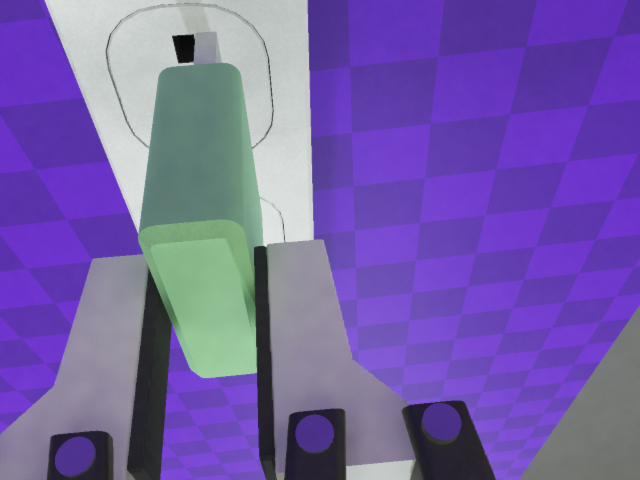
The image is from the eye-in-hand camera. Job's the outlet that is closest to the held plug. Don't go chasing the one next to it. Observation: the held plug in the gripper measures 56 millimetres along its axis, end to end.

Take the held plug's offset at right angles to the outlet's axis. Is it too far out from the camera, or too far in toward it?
Too far in toward the camera, 6 mm.
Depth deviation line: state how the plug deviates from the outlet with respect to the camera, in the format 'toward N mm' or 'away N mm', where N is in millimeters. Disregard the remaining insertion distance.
toward 6 mm
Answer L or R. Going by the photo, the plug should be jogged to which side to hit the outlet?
L
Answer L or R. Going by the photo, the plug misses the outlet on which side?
R
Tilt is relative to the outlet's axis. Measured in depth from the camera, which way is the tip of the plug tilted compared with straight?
Away from the camera
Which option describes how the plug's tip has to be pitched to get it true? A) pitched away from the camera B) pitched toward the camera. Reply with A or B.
B
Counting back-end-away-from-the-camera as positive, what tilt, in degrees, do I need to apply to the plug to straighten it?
2.4 degrees
